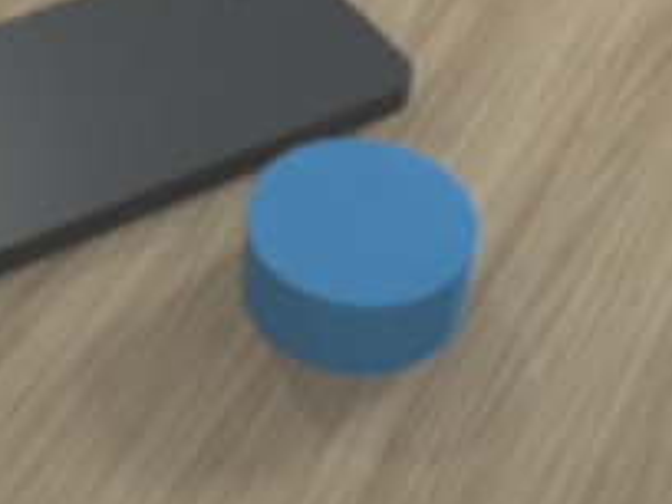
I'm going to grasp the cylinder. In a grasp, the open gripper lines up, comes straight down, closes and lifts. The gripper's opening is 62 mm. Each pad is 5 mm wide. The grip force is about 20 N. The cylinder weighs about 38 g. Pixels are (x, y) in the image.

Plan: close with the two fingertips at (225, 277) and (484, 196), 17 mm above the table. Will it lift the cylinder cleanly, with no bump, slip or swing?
Yes.
